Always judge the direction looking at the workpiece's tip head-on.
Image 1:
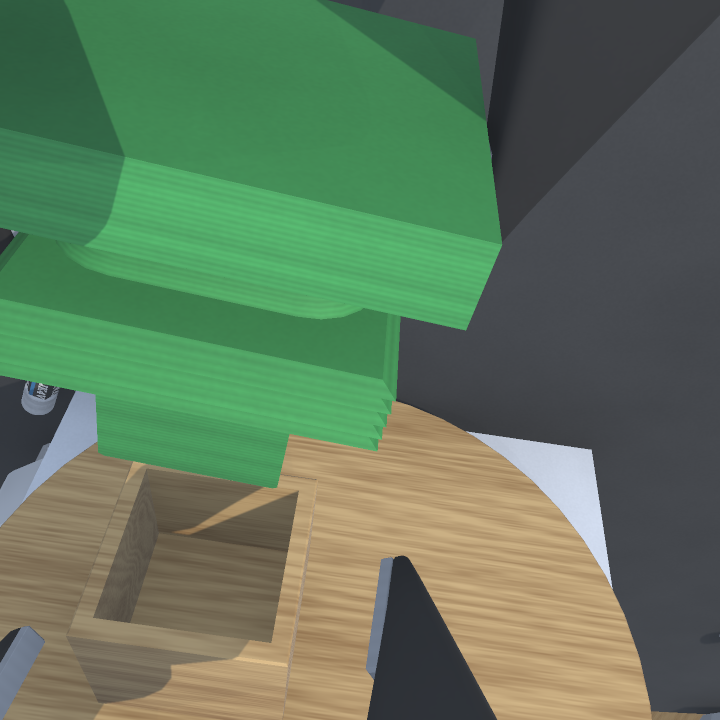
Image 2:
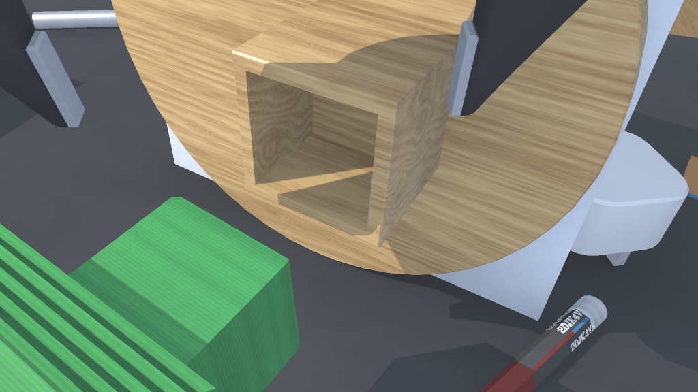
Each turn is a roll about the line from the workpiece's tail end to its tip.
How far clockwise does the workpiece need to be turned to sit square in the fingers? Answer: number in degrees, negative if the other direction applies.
7
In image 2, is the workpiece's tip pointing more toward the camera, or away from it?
away
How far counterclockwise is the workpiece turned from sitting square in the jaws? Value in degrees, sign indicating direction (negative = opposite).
7
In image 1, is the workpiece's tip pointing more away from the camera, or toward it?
away
